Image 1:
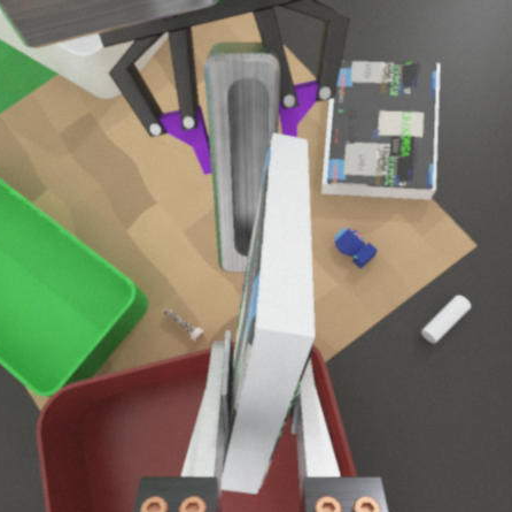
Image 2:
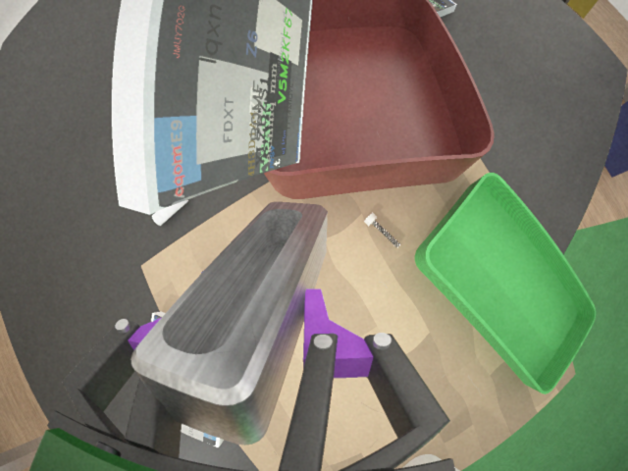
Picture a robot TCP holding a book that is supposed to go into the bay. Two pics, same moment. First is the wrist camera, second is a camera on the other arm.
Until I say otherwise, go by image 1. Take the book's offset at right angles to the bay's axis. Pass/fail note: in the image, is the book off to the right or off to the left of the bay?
Off to the right

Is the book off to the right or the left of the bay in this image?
The right

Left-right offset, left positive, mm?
-9.2 mm

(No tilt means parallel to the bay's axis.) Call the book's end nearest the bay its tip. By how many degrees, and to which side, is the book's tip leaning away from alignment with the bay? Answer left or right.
3 degrees, right

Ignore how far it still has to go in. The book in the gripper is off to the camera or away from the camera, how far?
Away from the camera, 11.7 mm.

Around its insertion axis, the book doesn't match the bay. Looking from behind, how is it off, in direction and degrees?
Clockwise by 10°

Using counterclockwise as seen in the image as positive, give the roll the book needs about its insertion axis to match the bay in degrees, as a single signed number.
10

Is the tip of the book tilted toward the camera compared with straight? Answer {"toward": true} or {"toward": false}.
{"toward": true}

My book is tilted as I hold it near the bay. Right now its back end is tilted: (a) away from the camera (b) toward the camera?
a

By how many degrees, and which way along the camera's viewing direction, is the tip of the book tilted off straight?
3° toward the camera

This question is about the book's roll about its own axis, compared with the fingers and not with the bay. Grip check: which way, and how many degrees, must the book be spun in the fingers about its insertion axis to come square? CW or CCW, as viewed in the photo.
CCW 10°

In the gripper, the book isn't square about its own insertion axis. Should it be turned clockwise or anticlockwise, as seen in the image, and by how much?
anticlockwise, 10°
